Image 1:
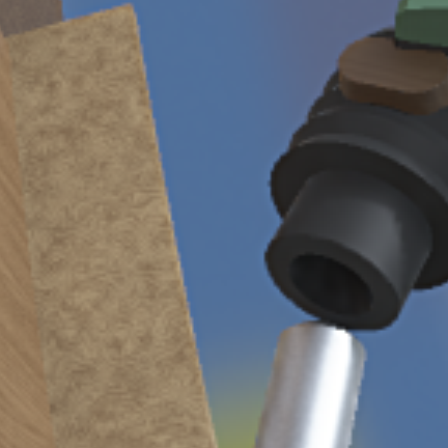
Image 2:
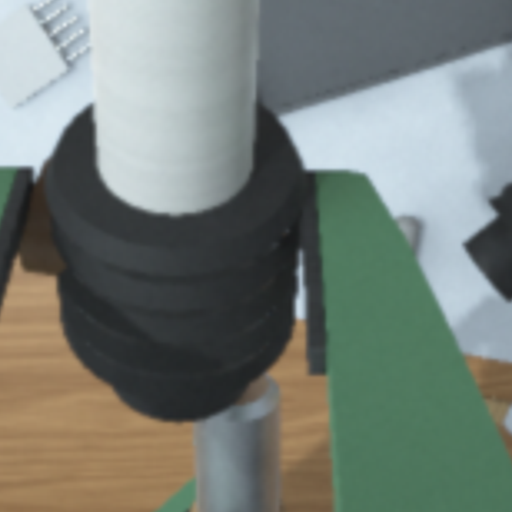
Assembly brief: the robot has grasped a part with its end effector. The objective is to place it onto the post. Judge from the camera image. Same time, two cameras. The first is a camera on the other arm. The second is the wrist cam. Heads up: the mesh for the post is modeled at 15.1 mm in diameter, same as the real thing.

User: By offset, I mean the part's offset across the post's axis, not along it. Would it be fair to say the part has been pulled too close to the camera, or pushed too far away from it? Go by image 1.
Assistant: pulled
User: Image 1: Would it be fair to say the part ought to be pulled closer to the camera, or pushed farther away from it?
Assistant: pushed
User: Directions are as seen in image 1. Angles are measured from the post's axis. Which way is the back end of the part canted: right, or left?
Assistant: It's canted right.
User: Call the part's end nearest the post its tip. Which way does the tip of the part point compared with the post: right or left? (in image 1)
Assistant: Left
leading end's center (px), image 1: (330, 285)
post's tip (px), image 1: (323, 338)
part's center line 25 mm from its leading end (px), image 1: (387, 180)
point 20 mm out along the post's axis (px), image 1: (343, 243)
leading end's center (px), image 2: (179, 364)
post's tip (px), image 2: (235, 384)
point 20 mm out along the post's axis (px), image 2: (233, 290)
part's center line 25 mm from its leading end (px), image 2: (177, 266)
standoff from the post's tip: 4.9 mm
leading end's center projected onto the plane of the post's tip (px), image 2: (180, 385)
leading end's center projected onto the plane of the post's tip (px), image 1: (325, 310)
